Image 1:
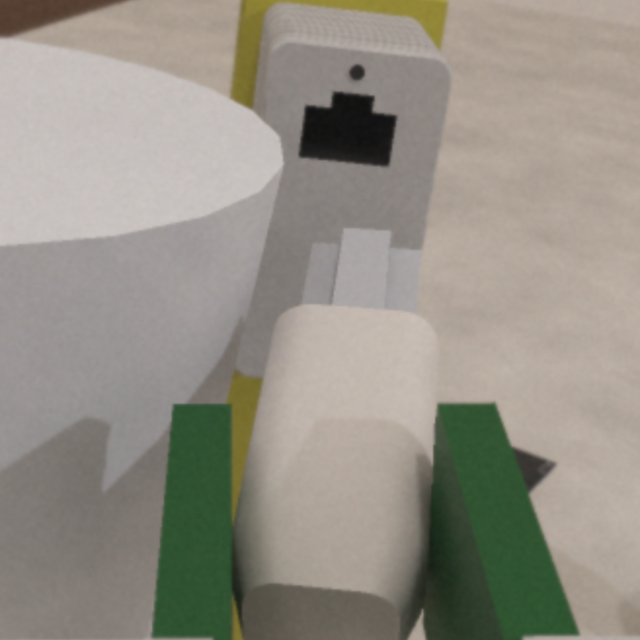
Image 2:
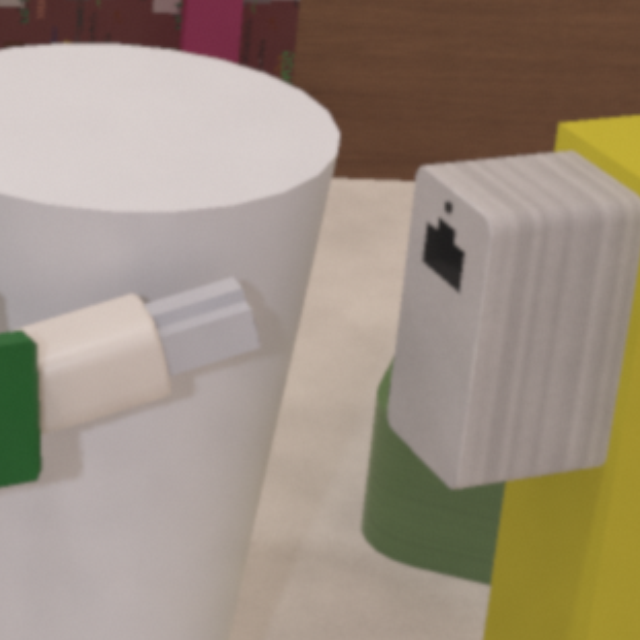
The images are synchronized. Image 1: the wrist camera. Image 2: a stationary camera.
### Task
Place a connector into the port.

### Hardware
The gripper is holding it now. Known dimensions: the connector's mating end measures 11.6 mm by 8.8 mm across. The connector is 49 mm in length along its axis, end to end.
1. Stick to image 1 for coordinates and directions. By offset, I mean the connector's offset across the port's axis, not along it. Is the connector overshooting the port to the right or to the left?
left
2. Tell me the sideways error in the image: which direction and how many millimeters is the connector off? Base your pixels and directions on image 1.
Left, 2 mm
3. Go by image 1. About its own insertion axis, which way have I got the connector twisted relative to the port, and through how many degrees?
Counterclockwise, through 7 degrees.
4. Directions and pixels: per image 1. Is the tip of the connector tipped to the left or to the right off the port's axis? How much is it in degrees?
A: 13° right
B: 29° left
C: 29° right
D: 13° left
A
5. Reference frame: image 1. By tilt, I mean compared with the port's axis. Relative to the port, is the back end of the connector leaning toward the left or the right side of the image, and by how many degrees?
Toward the left side, 13 degrees
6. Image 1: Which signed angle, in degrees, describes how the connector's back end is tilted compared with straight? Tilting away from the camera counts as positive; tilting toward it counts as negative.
+12°
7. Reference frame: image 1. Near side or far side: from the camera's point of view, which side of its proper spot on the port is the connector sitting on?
Far side
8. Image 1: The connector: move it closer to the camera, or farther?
Closer
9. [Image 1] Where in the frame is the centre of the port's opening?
[347, 136]
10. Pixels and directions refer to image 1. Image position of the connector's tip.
[365, 269]
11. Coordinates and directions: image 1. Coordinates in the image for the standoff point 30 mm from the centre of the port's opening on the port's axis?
[370, 209]
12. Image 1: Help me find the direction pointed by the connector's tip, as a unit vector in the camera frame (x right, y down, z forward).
[0.14, -0.58, 0.80]
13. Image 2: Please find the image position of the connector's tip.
[246, 314]
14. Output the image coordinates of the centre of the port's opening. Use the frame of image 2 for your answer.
[443, 256]
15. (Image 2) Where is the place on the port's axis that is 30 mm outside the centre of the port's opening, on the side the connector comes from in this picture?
[270, 277]
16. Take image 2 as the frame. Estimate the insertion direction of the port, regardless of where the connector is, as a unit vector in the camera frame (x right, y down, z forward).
[0.94, -0.09, 0.33]
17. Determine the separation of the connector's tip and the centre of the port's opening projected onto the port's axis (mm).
34
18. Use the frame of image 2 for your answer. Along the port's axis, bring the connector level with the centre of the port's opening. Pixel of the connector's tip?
[439, 290]
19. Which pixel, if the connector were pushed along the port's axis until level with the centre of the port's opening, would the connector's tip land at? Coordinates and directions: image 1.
[341, 178]
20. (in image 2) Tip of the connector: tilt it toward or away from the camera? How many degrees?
Away, 14°
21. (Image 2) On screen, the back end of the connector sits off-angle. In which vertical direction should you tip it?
Up
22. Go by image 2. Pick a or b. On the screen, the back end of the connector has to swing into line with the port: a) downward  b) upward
b
